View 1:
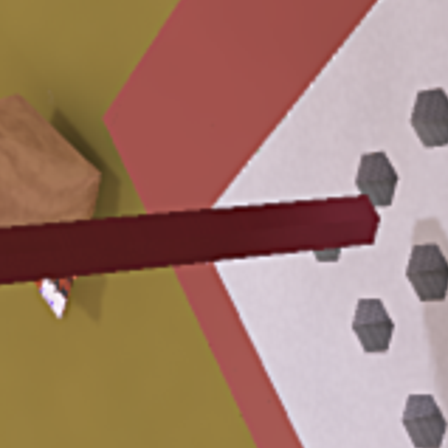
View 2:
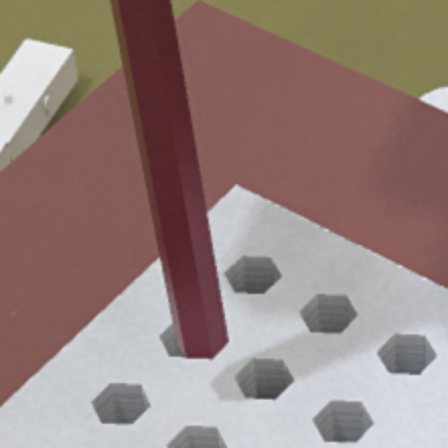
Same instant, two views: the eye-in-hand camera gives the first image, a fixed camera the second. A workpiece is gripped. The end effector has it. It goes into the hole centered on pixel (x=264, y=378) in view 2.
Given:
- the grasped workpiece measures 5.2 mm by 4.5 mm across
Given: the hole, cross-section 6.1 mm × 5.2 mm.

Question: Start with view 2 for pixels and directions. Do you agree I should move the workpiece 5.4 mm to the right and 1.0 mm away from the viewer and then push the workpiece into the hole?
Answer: Yes. It's already straight, so go ahead.
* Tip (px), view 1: (363,220)
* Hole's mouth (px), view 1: (428,272)
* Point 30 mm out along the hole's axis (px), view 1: (156,313)
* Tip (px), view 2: (203,343)
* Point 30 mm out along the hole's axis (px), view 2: (238,157)
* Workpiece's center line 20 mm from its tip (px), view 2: (175,193)
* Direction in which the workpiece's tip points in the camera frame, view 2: [0.12, 0.68, 0.72]
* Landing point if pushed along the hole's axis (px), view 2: (210,393)
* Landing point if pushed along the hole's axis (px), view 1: (424,212)
